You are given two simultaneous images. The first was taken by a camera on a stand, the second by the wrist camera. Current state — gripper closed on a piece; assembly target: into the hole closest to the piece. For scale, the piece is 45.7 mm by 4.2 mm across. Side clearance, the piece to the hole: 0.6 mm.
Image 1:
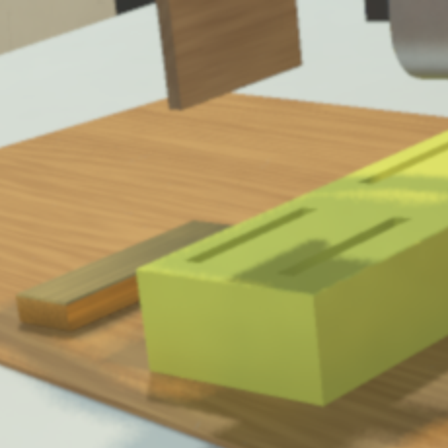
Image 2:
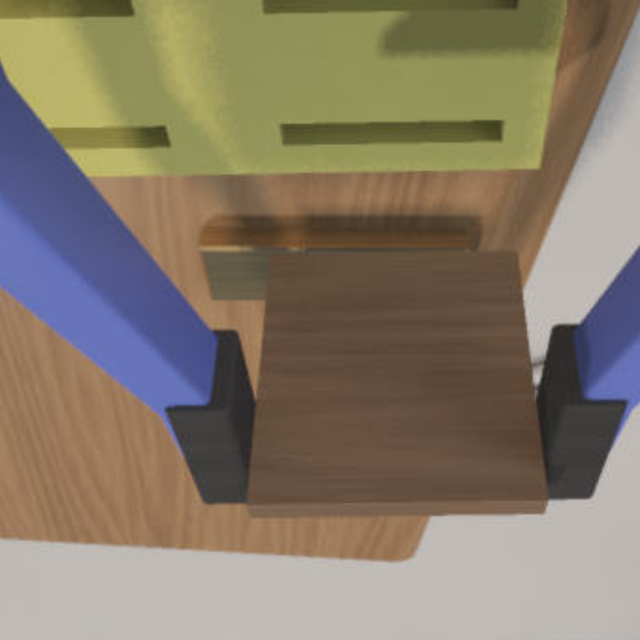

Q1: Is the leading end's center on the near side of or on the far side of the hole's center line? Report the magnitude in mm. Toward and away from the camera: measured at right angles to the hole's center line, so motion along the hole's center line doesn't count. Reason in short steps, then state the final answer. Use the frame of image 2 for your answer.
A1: Image 2: leading end at (393, 259), hole at (392, 132)
Image 1: leading end at (237, 87), hole at (252, 234)
Let g be the gap along the axis, d the offset away from image 2's camera, and s the offset to the right in image 2
s ≈ 0.0 mm
In image 2 it looks 22.3 mm out along the axis: 0.6 g + 0.8 d = 22.3
In image 1 it looks 35.8 mm out along the axis: 0.96 g + 0.18 d - 0.21 s = 35.8
Solving: g = 37.3 mm, d = -0.1 mm
Answer: 0.1 mm to the near side

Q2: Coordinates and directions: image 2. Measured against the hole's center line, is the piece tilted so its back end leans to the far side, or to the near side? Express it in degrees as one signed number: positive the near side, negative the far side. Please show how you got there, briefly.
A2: If it were straight, the piece would be seen about 45° from end-on
It's seen about 45° from end-on
Its back end leans 45 - 45 = 0°
Answer: 0
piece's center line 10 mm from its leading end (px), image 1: (233, 46)
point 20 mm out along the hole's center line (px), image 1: (244, 156)
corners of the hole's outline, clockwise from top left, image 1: (183, 261), (302, 207), (318, 209), (199, 263)
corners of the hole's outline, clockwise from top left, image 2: (279, 124), (504, 120), (502, 141), (282, 145)
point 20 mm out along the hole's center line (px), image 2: (392, 197)
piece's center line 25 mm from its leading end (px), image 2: (395, 365)
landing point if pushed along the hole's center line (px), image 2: (392, 131)
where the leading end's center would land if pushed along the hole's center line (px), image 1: (253, 234)
